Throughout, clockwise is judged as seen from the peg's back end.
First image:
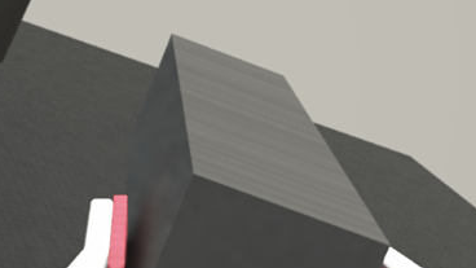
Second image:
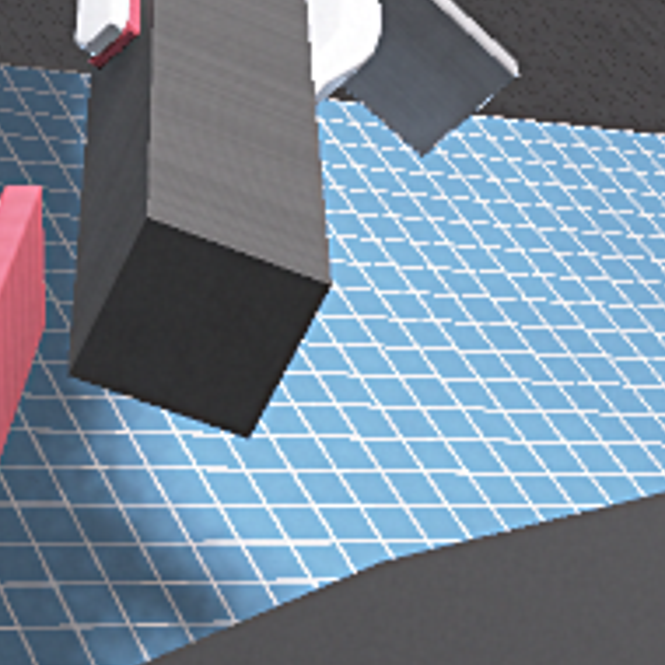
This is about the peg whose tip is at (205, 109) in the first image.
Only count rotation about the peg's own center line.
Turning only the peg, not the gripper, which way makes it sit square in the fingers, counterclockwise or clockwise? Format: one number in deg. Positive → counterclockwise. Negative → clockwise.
20.9
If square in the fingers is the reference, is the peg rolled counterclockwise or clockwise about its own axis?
clockwise
